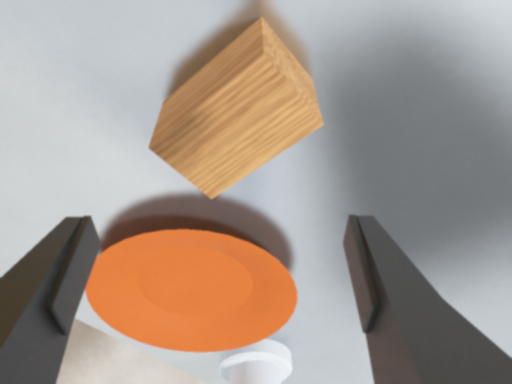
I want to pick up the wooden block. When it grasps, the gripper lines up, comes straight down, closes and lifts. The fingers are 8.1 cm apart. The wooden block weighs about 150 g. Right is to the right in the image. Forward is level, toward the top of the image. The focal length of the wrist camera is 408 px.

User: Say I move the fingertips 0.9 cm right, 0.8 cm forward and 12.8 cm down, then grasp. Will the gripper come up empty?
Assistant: Yes

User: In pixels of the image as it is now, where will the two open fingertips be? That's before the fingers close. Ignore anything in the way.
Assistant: [176, 48] and [323, 48]

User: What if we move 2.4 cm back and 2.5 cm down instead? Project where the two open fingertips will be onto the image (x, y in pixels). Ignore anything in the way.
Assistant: [129, 226] and [326, 226]

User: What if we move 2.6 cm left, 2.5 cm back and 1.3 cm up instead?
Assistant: [28, 307] and [266, 306]

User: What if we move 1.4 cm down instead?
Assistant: [108, 199] and [338, 198]

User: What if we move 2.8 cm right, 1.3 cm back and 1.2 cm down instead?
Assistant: [190, 229] and [409, 228]
